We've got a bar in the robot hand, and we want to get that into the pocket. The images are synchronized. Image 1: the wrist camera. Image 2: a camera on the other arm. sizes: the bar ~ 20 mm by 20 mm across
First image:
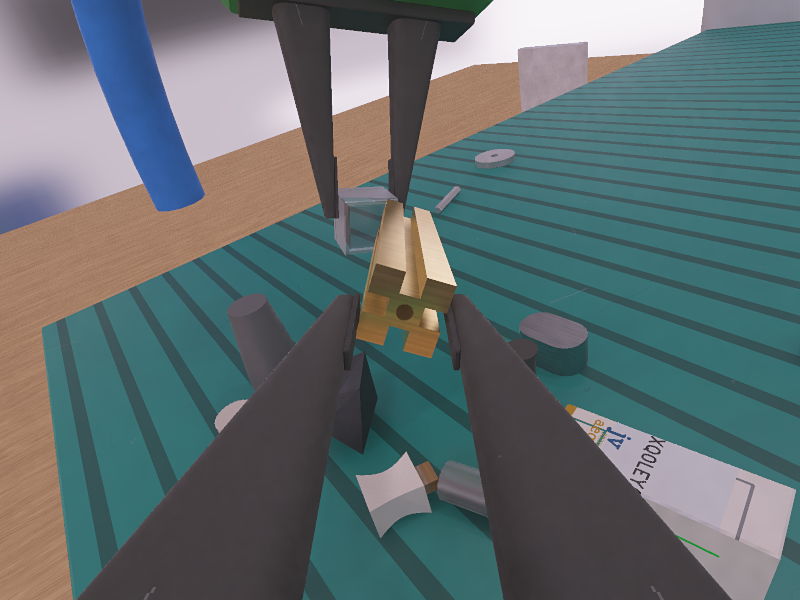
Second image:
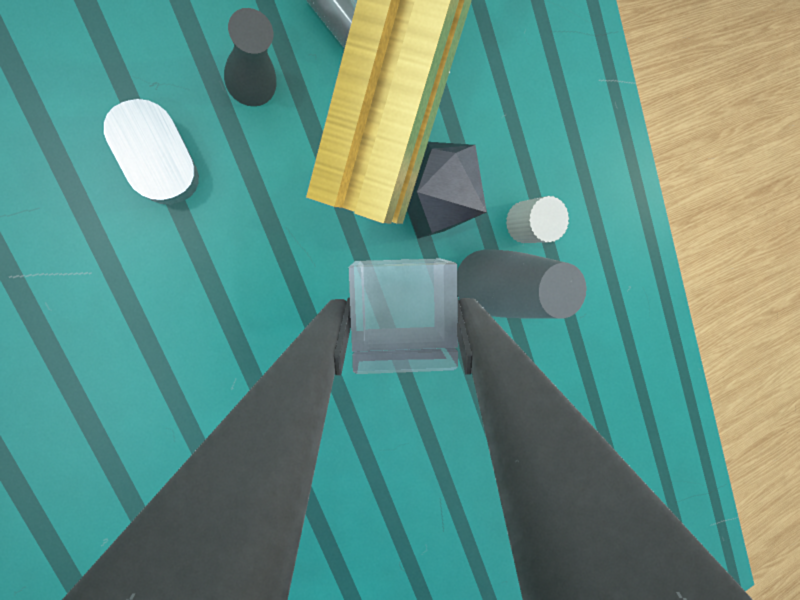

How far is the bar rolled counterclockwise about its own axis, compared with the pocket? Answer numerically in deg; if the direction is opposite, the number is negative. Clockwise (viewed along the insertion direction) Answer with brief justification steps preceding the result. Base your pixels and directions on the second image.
Across its tip, its midline runs from (322, 199) to (393, 223)
Matched to the pocket, that would run from (319, 199) to (395, 222)
So it's rolled about 16° clockwise
Answer: -16
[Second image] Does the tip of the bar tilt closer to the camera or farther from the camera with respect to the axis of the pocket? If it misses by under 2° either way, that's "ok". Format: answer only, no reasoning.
farther
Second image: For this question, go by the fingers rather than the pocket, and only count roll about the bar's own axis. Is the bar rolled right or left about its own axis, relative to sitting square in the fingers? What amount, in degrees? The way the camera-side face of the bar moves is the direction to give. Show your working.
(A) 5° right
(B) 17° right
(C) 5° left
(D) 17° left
Across its tip, its midline runs from (322, 199) to (393, 223)
Square in the fingers, that would run from (319, 199) to (395, 222)
So it's rolled about 17° left
Answer: D
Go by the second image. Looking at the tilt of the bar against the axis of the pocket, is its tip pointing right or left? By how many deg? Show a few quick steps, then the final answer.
Tip at (357, 211)
30 mm back along its center line: (392, 90)
If it were straight, that would be at (353, 88)
The difference has a component of 39.1 px right
At about 4.1 px/mm, that's 39.1 / 4.1 = 9.5 mm
Its tail end leans asin(9.5 / 30) = 18° that way, so its tip points left
Answer: 18° left
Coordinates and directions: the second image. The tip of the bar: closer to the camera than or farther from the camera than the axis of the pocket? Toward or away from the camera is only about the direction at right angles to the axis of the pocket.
closer
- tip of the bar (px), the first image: (402, 226)
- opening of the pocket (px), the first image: (371, 227)
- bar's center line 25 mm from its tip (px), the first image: (402, 238)
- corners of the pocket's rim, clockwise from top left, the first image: (350, 207), (392, 205), (391, 246), (351, 249)
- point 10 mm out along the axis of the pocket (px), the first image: (377, 234)
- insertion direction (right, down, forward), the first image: [-0.32, -0.43, 0.84]
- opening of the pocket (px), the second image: (400, 261)
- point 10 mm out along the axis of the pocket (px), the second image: (399, 224)
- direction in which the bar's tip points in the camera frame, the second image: [-0.30, 0.93, 0.22]
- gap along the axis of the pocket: 13.3 mm
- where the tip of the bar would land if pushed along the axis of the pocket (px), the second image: (359, 263)
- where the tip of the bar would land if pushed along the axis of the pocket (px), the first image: (393, 217)
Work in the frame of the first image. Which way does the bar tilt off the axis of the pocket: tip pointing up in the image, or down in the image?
down
